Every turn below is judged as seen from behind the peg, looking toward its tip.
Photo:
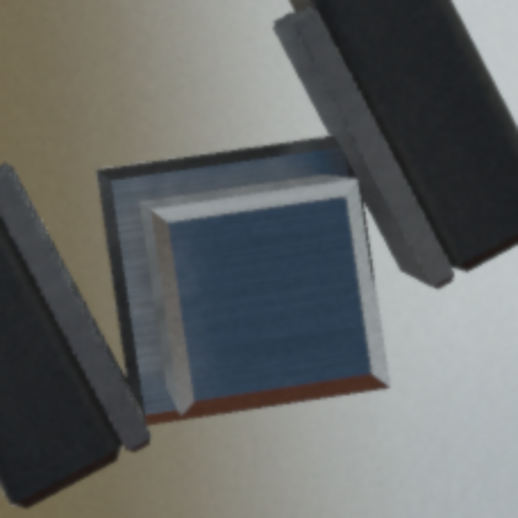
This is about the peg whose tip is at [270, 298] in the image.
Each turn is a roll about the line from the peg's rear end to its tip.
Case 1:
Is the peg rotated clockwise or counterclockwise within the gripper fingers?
Counterclockwise
